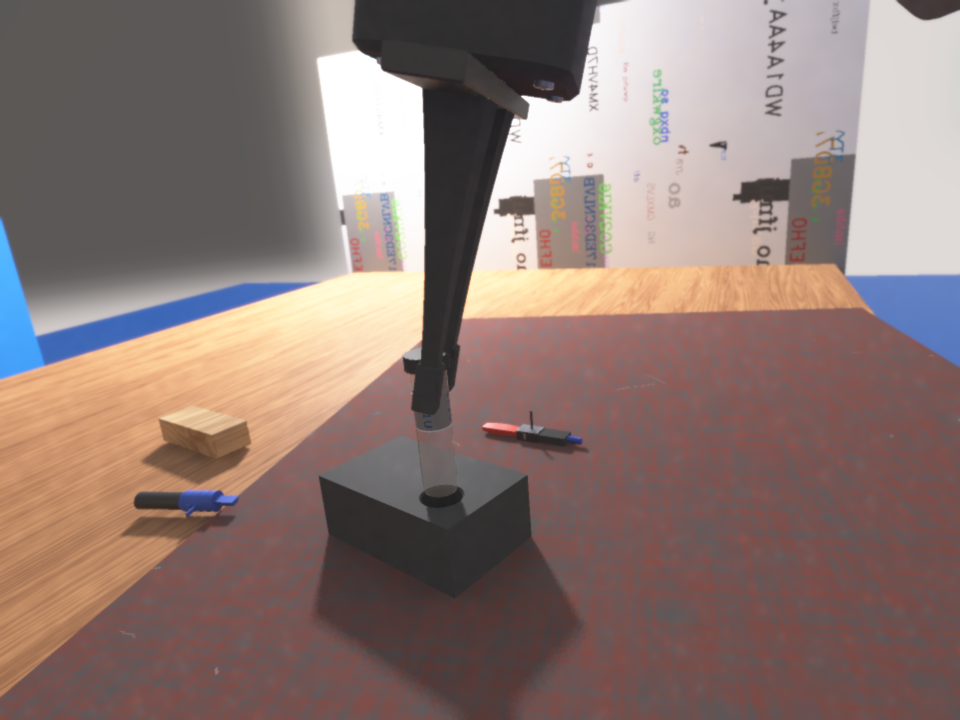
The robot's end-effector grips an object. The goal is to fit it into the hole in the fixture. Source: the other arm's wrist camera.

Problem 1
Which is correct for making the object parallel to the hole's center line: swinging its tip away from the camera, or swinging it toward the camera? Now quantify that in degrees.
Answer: 0 degrees
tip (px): x=441, y=489
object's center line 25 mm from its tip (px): x=433, y=421
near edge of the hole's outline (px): x=442, y=506
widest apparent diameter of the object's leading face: 32 px
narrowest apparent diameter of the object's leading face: 15 px
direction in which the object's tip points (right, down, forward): [0.08, 0.95, 0.29]
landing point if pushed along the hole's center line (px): x=441, y=495
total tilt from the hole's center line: 0 degrees
